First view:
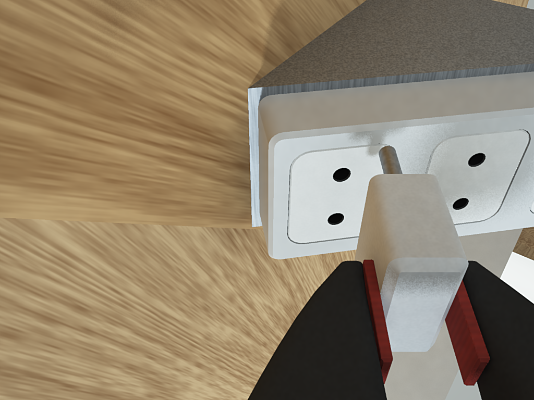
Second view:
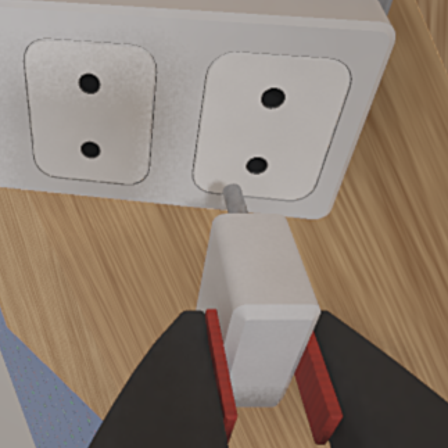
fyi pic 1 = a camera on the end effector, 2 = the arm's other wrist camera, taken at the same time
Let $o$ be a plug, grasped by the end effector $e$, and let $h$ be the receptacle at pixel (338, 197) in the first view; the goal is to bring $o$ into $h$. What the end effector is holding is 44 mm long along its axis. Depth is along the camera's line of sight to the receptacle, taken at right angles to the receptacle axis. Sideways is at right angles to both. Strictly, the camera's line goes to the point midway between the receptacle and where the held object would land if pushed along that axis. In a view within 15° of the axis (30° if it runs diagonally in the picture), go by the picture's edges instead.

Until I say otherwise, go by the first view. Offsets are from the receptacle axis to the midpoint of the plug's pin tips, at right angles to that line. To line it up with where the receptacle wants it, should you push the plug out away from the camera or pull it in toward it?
Push out
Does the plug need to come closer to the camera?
No.
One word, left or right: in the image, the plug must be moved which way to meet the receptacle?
left
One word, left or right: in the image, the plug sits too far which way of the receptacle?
right
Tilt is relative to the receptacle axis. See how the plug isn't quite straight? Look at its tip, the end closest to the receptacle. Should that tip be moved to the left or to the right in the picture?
Left
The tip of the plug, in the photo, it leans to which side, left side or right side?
right
